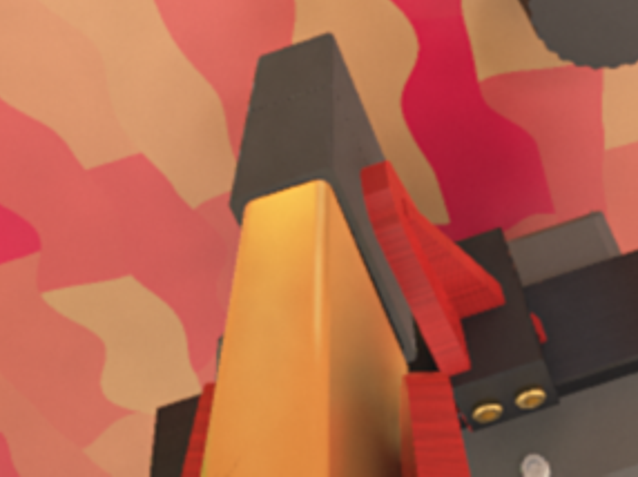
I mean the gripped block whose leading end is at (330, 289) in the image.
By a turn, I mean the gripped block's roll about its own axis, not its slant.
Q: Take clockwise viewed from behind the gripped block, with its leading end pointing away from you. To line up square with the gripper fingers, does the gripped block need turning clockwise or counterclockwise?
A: clockwise

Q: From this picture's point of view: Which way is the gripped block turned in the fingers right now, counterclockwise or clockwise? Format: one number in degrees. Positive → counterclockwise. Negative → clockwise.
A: 20

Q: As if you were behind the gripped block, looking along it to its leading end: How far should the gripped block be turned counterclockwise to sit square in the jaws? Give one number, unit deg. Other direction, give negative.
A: -20
